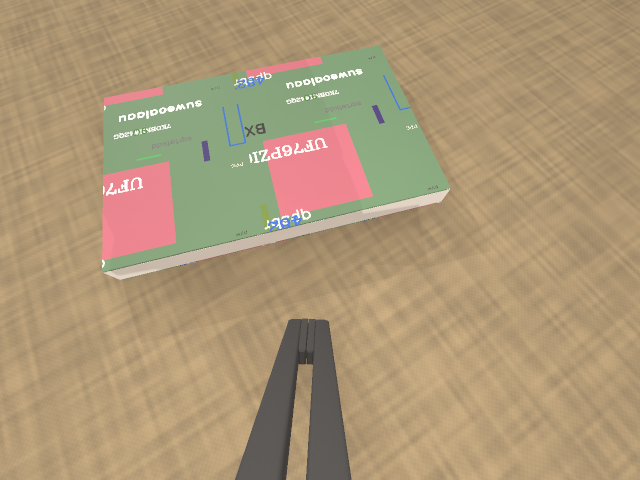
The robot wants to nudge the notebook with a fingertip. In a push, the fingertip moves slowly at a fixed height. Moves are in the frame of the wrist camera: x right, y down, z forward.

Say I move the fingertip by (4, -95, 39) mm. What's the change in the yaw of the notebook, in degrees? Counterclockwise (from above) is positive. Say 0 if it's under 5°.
33
